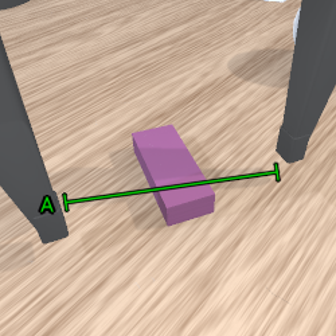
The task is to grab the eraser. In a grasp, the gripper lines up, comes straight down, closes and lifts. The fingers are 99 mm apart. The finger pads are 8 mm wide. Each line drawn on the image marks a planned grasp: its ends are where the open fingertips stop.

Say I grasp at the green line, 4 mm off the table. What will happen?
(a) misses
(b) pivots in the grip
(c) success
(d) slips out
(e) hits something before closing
c
